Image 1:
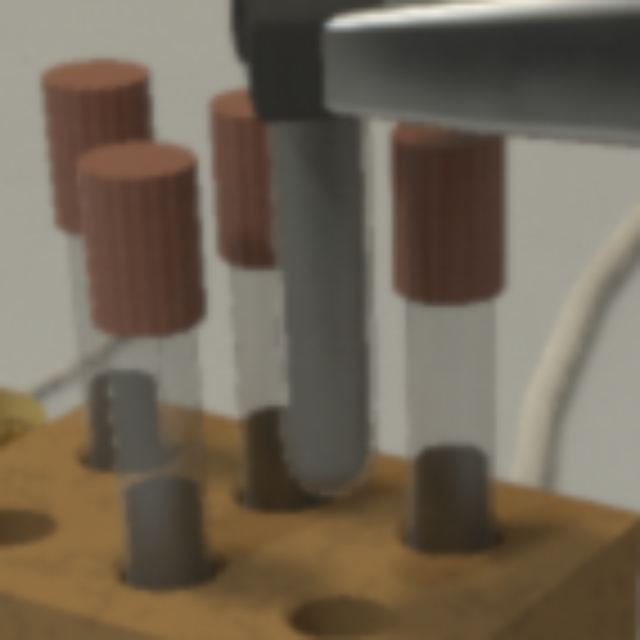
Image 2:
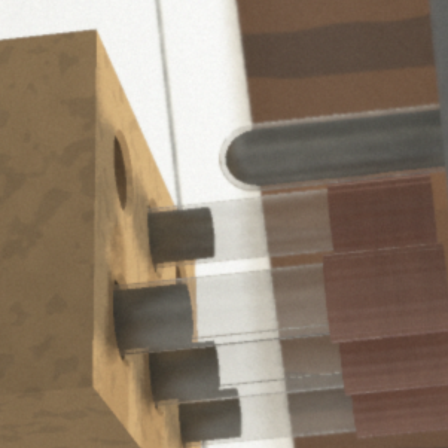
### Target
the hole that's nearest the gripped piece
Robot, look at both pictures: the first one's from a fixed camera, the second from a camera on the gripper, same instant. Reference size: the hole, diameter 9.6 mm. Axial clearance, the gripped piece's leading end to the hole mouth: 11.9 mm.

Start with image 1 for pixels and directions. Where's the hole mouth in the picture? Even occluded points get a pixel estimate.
[341, 612]

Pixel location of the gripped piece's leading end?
[332, 490]

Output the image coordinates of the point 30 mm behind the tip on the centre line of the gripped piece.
[319, 146]

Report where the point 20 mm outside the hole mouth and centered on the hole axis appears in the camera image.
[334, 403]

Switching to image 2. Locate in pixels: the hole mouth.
[123, 173]

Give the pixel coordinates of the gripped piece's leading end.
[219, 161]

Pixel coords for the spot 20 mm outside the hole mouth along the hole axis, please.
[283, 156]

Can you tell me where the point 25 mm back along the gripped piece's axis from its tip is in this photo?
[420, 140]

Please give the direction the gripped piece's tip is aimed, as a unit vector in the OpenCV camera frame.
[-0.99, 0.11, 0.04]

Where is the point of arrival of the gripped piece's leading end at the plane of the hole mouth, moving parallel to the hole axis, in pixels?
[124, 171]

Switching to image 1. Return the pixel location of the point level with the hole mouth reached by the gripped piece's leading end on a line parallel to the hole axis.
[336, 613]

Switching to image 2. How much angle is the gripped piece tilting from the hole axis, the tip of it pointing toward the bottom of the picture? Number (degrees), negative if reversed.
0

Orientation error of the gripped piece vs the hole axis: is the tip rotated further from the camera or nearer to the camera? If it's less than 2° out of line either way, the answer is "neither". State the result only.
neither

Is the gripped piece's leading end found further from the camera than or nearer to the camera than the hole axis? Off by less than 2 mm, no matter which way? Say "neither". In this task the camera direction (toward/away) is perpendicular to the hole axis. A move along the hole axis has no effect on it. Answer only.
neither
